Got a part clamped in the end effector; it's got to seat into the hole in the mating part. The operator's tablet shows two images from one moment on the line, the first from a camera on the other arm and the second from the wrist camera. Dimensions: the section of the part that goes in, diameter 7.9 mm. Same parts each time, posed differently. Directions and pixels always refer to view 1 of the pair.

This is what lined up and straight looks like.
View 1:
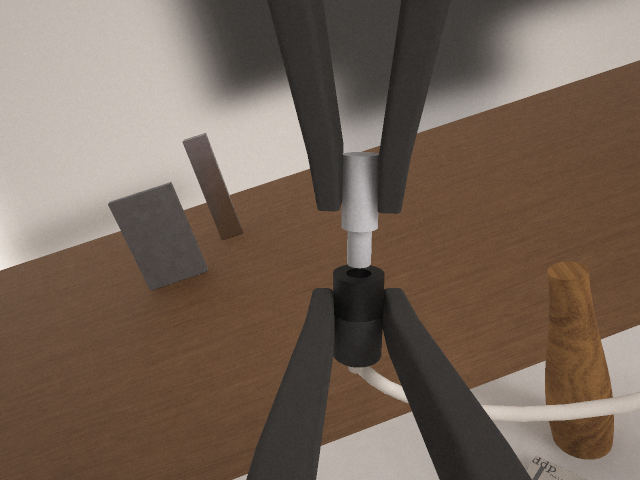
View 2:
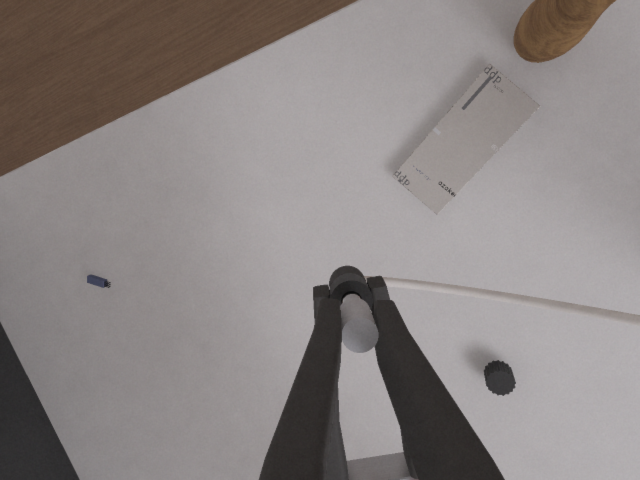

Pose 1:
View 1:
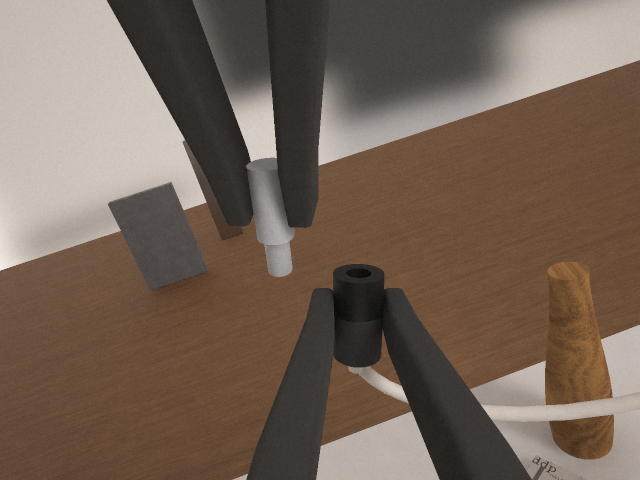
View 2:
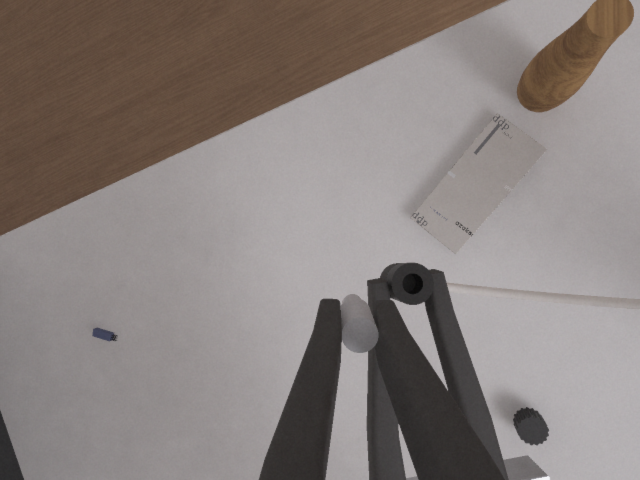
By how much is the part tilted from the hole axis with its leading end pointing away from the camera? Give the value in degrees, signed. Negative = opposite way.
+11.0
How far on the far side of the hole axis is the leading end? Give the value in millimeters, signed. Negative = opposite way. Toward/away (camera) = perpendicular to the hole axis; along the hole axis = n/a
-3.3
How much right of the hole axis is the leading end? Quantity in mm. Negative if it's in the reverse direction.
-25.6

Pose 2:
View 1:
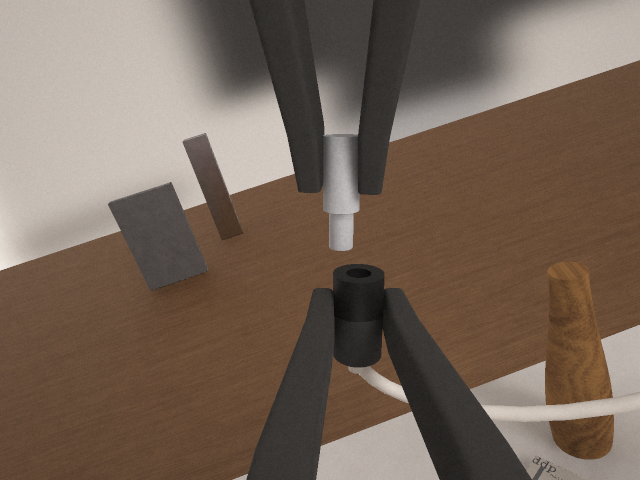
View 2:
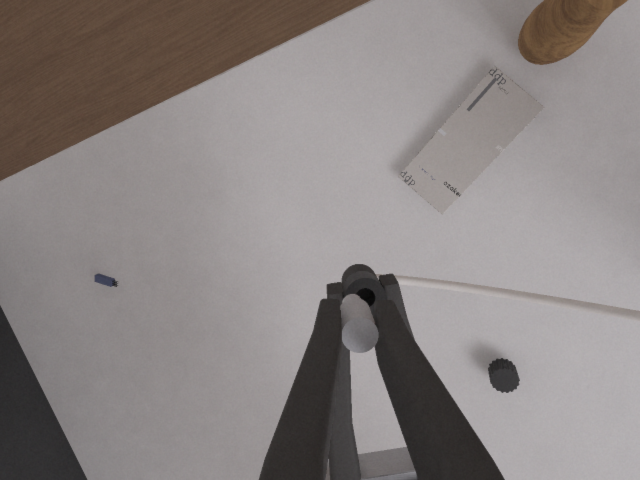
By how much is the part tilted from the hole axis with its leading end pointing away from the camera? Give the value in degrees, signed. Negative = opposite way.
0.0
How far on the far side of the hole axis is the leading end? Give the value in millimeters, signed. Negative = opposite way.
+0.8
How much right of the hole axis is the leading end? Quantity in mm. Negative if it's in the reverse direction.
-6.0

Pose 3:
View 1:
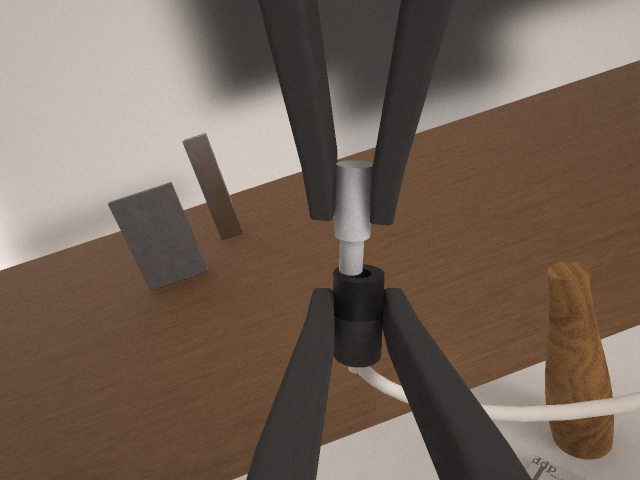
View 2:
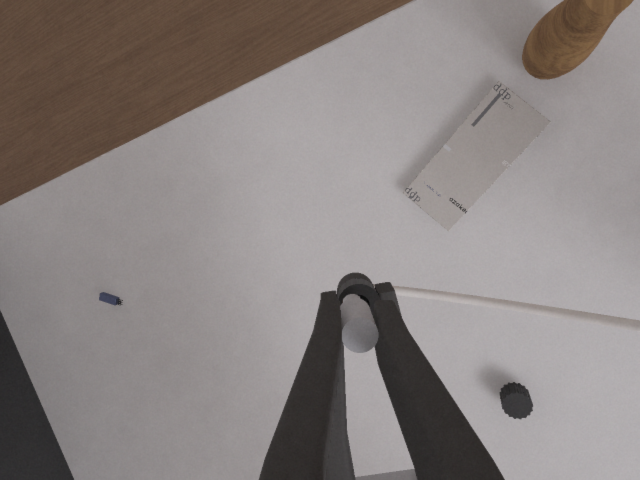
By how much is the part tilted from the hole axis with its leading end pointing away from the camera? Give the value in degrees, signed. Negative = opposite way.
+3.7
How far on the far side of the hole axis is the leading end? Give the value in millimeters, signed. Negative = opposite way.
+1.0
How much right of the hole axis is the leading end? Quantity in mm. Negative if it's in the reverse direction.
-2.7

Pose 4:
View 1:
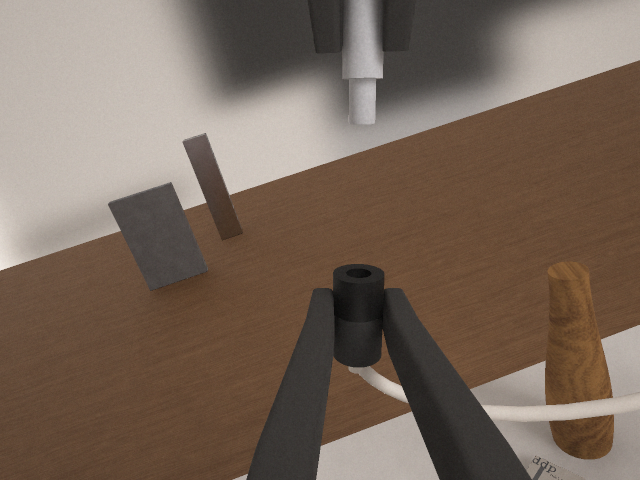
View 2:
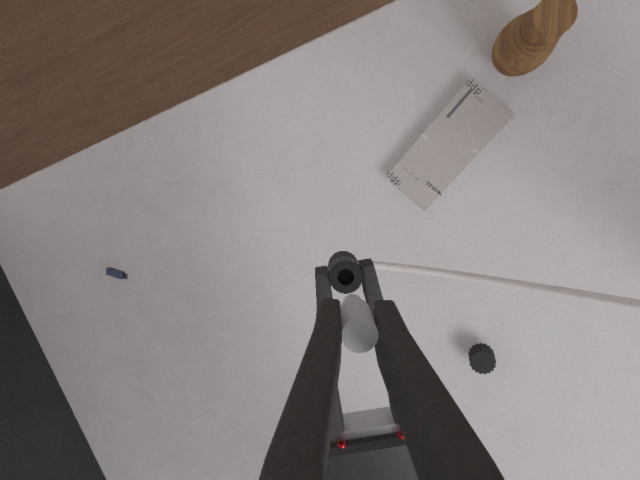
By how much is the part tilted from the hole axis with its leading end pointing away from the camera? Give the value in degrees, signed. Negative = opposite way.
0.0
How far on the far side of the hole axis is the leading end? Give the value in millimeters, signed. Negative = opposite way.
+0.2
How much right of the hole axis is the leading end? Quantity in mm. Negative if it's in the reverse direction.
0.0

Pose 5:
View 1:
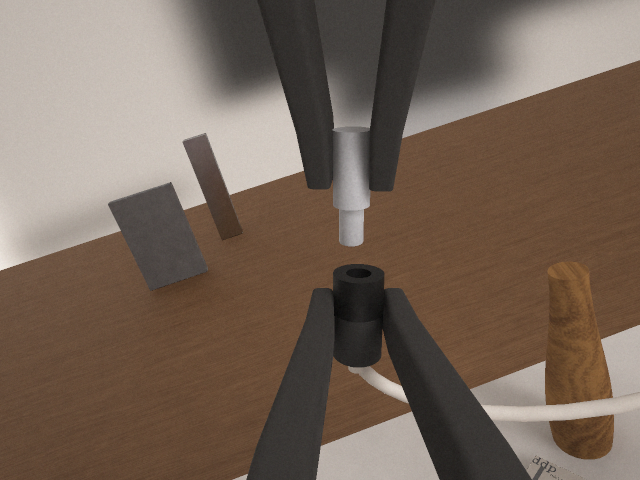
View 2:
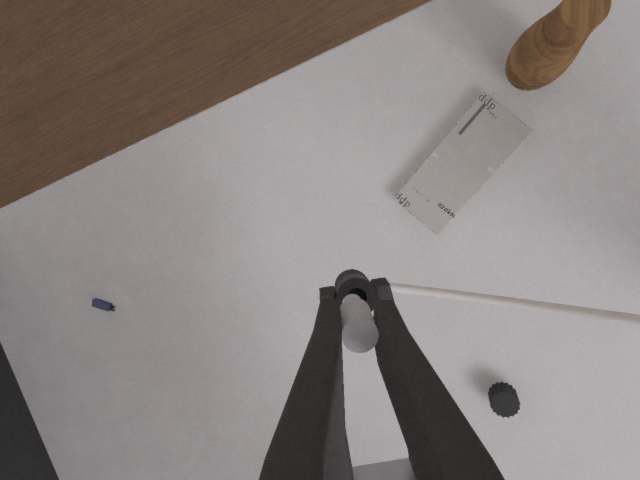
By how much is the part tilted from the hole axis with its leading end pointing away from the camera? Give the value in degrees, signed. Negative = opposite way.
+5.0
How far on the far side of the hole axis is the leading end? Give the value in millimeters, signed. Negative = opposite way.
0.0
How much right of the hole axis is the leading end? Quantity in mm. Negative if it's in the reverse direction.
-2.7
